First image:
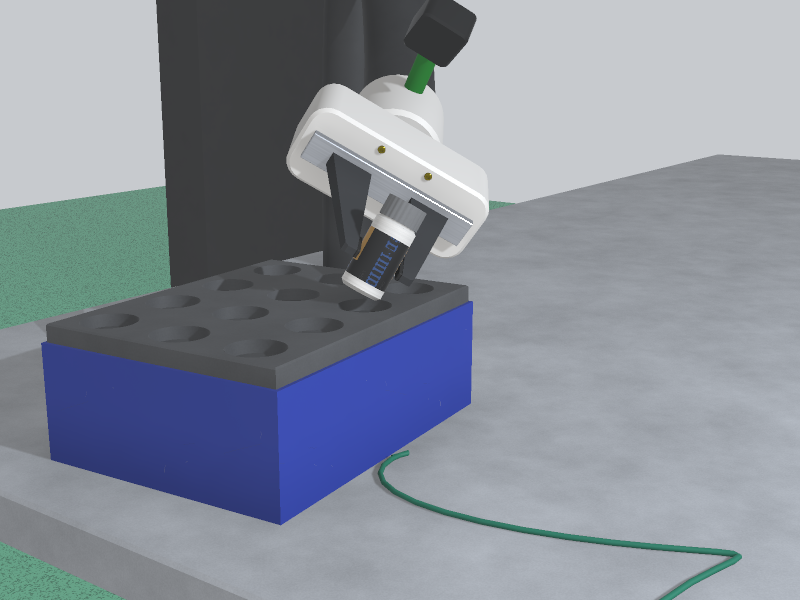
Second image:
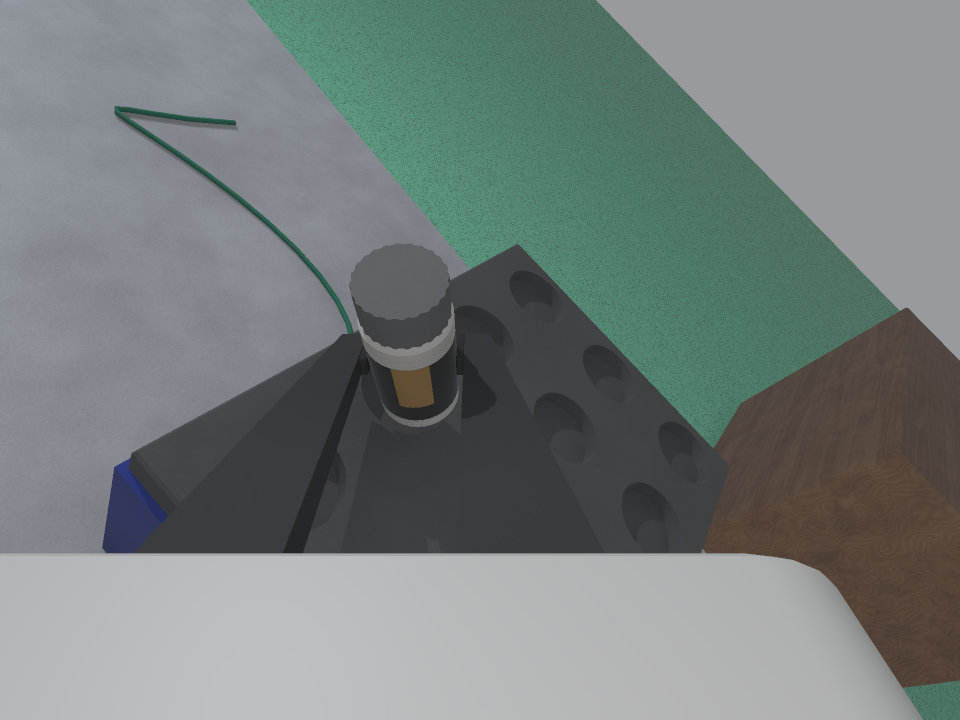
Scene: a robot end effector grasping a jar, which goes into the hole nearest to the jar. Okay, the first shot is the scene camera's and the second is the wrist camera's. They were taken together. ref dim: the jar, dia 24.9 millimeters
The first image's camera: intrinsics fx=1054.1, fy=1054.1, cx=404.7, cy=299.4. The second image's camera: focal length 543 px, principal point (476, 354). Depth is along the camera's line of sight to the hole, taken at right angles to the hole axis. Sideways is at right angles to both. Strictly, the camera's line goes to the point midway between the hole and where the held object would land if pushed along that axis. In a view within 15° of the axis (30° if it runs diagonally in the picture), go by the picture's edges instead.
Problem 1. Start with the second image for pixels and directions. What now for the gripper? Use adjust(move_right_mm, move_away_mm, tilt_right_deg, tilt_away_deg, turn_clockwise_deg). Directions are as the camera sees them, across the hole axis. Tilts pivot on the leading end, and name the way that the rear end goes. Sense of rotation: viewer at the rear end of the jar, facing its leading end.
adjust(-4.1, 2.4, 23, 22, 0)
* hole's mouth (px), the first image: (364, 305)
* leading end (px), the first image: (359, 291)
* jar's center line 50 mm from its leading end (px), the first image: (402, 213)
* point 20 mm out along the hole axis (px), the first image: (364, 270)
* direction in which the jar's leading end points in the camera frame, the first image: [-0.49, 0.87, 0.03]
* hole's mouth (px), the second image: (405, 392)
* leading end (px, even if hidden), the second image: (420, 394)
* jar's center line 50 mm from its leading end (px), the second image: (402, 296)
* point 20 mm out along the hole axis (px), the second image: (432, 360)
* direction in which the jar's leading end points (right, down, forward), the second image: [0.00, 0.54, 0.84]
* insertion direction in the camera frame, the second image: [-0.51, 0.54, 0.67]
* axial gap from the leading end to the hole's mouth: 7 mm
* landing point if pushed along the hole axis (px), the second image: (411, 404)
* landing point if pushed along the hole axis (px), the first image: (359, 303)
